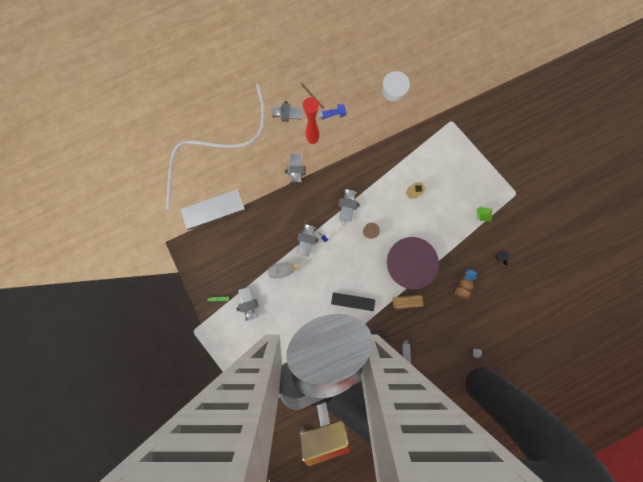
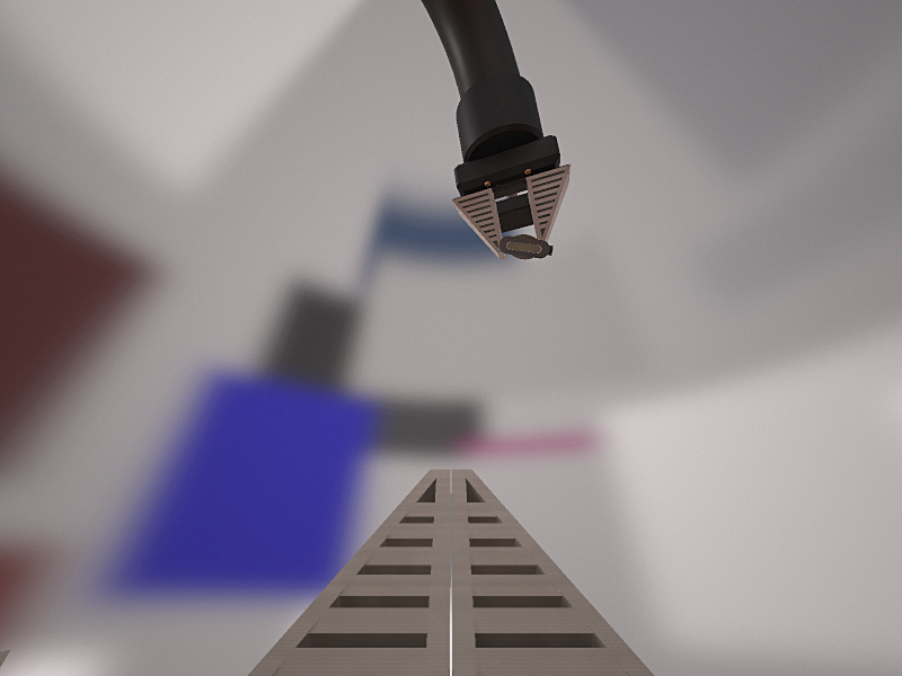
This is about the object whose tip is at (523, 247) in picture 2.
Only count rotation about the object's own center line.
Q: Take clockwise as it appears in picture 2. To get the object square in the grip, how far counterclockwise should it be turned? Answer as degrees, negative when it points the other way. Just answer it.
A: +21
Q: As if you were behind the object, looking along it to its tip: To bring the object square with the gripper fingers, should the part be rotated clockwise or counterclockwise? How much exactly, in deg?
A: 21° clockwise
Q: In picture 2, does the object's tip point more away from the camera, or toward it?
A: Toward
